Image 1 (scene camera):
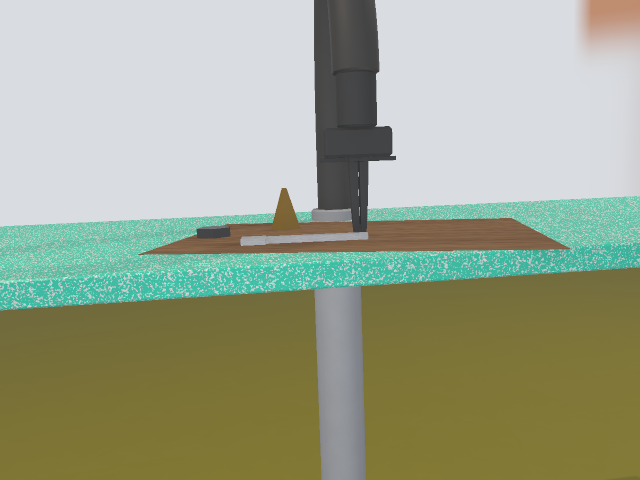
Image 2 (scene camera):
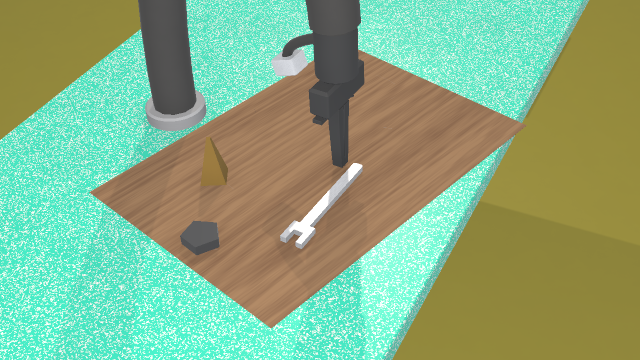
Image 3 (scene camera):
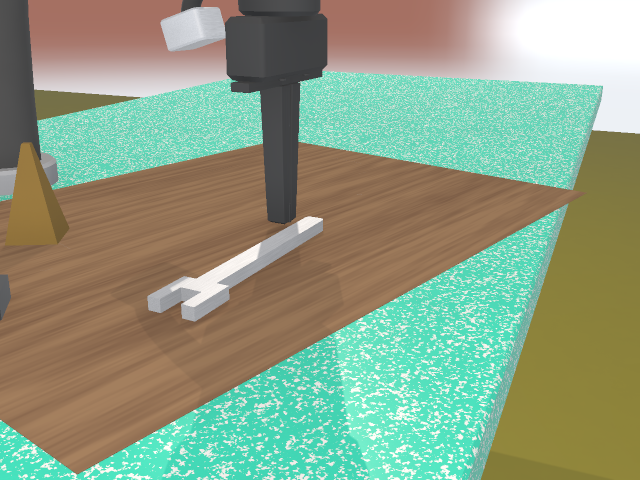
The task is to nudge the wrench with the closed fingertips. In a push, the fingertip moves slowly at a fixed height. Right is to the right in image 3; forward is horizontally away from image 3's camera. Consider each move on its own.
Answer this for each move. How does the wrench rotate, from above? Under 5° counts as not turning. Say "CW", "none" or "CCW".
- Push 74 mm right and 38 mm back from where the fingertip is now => CW
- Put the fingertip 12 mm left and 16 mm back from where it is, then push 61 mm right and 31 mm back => CW
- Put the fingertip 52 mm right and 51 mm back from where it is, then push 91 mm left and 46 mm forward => CCW
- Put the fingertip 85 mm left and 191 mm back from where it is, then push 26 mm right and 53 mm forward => none
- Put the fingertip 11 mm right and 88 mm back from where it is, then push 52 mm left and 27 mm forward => CCW
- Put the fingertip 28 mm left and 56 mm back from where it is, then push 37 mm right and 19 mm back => CW
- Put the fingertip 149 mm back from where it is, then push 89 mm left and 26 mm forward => CW
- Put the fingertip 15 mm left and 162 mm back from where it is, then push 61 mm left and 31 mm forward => CW
